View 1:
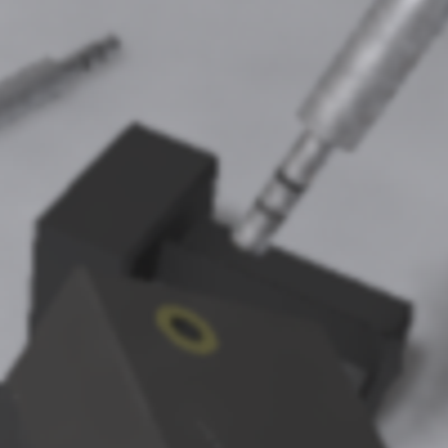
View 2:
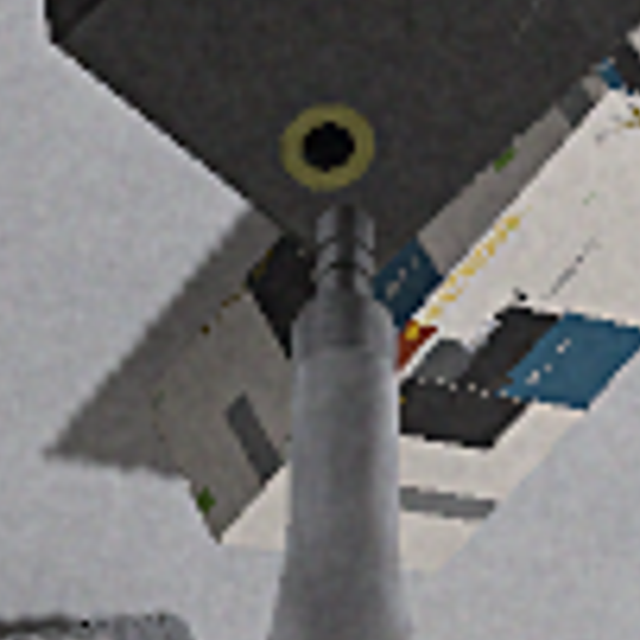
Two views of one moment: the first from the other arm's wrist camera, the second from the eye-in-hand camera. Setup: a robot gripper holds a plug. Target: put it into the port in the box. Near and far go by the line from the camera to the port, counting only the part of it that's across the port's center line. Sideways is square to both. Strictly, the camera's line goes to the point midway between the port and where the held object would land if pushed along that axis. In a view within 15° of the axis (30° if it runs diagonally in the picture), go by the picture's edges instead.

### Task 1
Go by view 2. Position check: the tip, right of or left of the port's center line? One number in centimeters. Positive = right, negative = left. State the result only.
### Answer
-0.02

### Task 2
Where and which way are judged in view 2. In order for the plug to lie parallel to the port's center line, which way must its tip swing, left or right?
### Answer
Left

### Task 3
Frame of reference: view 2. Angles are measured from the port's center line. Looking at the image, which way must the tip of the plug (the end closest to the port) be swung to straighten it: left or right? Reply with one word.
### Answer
left

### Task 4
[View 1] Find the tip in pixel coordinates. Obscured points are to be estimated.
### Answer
(244, 246)

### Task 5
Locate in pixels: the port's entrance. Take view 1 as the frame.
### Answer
(186, 329)

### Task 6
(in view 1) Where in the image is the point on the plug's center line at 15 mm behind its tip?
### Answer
(332, 122)

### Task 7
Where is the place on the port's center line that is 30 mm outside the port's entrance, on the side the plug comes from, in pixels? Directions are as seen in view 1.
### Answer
(349, 95)

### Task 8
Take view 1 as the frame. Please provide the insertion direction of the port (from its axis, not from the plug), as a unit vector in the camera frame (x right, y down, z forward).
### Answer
[-0.43, 0.70, 0.57]

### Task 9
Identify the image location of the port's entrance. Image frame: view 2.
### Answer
(327, 146)

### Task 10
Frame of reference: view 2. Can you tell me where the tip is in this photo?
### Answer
(344, 223)

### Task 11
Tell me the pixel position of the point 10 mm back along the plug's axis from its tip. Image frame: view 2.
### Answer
(344, 301)

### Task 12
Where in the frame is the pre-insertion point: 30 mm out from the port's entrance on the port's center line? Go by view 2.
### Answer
(385, 373)

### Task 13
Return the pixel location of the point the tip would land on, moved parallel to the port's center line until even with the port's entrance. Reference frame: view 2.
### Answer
(324, 146)

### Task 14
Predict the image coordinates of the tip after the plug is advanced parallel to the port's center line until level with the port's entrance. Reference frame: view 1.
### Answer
(187, 328)
